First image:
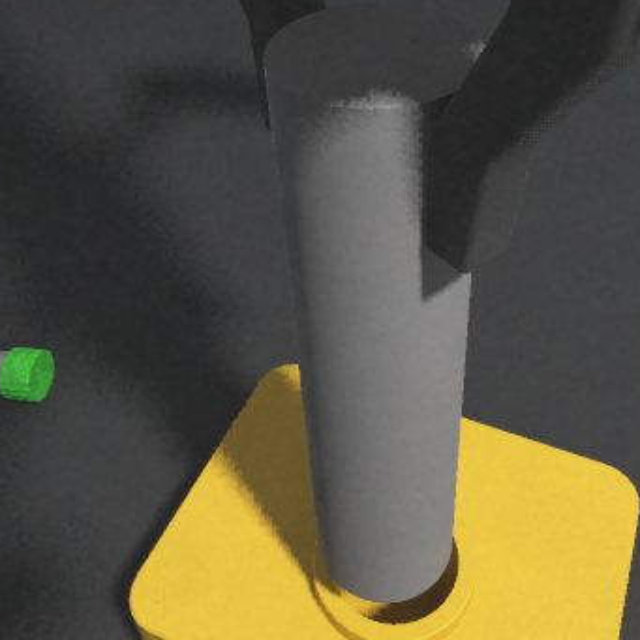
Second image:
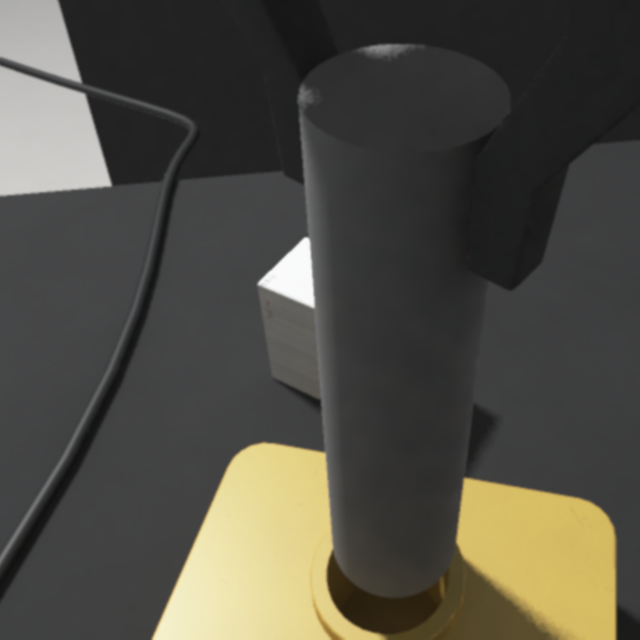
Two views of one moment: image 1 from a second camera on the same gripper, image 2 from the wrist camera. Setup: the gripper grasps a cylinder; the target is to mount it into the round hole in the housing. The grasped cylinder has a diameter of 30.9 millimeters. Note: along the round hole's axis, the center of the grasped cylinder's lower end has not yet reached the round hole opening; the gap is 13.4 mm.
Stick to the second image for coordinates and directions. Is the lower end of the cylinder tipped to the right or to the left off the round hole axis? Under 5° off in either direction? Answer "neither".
neither

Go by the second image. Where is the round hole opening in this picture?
[387, 570]

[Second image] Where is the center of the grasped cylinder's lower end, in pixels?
[394, 535]

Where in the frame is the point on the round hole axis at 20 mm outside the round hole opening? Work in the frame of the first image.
[395, 513]

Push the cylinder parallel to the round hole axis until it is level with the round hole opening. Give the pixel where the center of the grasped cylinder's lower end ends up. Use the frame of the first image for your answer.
[385, 564]

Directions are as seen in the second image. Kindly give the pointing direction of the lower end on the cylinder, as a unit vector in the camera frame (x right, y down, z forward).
[-0.02, 0.77, 0.64]

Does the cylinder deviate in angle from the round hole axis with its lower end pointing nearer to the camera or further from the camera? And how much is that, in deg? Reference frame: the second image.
Further, 1°

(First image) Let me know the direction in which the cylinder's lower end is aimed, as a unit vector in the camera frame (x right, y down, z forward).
[0.02, 0.79, 0.61]

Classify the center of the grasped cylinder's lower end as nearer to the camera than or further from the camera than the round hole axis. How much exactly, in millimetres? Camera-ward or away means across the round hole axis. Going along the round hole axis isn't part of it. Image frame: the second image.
Further, 2.2 mm

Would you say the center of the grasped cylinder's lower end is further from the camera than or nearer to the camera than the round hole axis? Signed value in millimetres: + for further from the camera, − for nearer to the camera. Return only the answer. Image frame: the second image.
2.2

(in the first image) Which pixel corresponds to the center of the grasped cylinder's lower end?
[385, 536]

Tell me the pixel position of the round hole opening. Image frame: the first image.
[394, 557]

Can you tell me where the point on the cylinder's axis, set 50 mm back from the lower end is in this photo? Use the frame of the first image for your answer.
[382, 397]

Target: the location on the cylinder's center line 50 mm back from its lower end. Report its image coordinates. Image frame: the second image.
[397, 411]

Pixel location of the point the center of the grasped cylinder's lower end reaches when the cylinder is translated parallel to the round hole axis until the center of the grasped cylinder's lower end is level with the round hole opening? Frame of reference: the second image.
[394, 562]

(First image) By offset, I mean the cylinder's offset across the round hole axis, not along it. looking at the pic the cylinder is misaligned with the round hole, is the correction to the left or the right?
to the right
